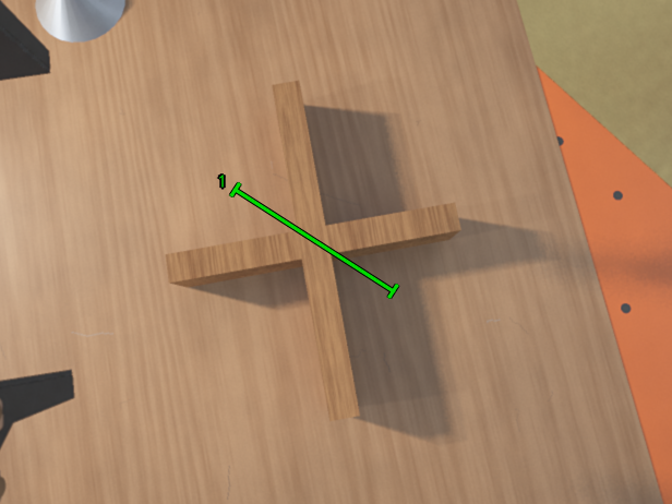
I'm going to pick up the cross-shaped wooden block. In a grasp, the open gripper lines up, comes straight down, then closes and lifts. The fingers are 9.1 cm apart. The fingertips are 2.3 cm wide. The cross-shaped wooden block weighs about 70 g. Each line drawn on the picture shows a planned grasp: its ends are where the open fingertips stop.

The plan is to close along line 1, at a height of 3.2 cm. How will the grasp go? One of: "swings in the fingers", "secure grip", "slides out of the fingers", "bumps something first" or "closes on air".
closes on air
